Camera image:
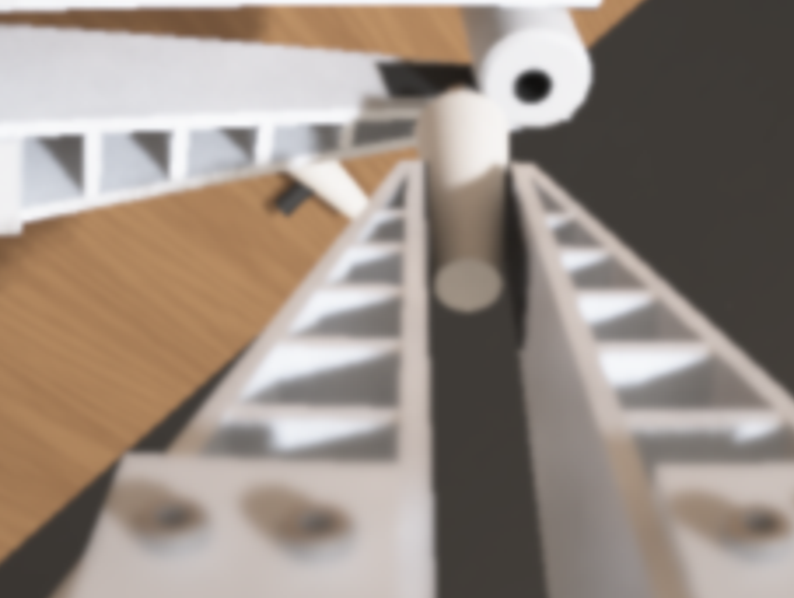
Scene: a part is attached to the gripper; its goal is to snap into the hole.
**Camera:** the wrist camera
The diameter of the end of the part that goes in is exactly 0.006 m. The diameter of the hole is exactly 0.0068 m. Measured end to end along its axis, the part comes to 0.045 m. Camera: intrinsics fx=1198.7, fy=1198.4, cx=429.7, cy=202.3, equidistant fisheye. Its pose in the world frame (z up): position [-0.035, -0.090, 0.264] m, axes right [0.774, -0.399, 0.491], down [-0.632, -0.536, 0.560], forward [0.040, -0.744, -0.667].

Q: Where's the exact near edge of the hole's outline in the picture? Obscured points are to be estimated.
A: x=528, y=68
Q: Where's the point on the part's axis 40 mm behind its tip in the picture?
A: x=467, y=259
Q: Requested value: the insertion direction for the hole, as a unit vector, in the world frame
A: [0.33, -0.26, -0.91]
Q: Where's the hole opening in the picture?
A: x=532, y=86
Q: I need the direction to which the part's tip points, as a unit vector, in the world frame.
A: [0.40, -0.30, -0.87]
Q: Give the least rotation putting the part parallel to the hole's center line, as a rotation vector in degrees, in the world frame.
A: [2, 4, 0]
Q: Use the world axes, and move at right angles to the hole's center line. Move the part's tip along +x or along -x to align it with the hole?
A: +x
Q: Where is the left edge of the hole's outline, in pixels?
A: x=512, y=92
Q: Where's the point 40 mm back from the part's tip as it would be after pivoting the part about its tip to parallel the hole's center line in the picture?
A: x=494, y=257
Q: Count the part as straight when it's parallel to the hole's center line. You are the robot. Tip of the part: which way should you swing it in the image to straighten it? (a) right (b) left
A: b
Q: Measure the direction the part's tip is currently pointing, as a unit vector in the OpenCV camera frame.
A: [0.00, -0.58, 0.82]
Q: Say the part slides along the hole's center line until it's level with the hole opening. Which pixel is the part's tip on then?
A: x=458, y=94
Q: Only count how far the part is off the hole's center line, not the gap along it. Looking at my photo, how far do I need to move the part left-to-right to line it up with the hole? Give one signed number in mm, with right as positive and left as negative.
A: +11.7 mm
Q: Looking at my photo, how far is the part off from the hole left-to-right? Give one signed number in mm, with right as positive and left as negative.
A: -11.7 mm
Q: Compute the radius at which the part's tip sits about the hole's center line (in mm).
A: 11.9 mm
